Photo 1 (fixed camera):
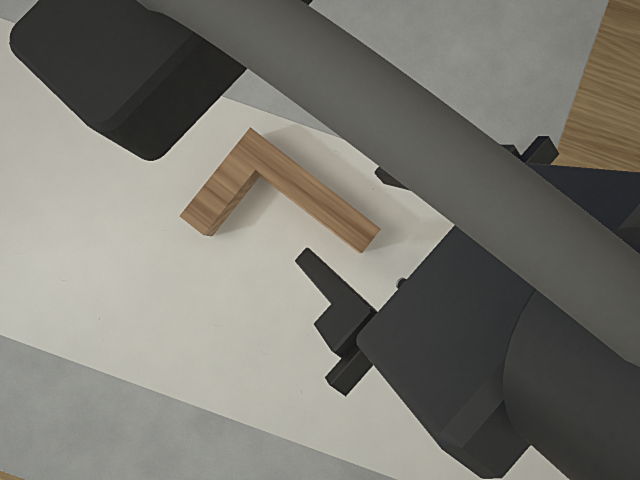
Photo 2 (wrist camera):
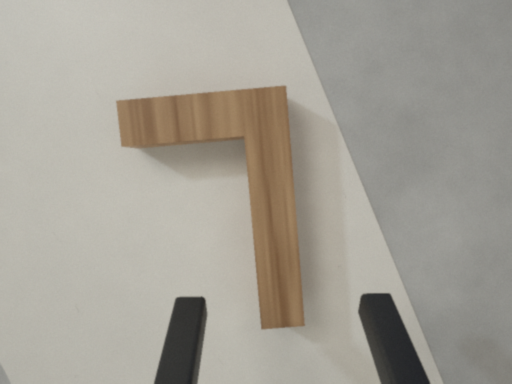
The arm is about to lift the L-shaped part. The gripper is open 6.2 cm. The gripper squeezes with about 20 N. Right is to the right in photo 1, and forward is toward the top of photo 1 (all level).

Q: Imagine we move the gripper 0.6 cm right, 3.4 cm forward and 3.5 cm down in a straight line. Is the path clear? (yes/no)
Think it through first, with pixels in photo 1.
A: Path of the gripper's tip: (345, 214) to (351, 173)
Height above the table: 5.4 cm to 1.9 cm
After 4.1 cm, a finger hits the L-shaped part at (320, 220).
Answer: no
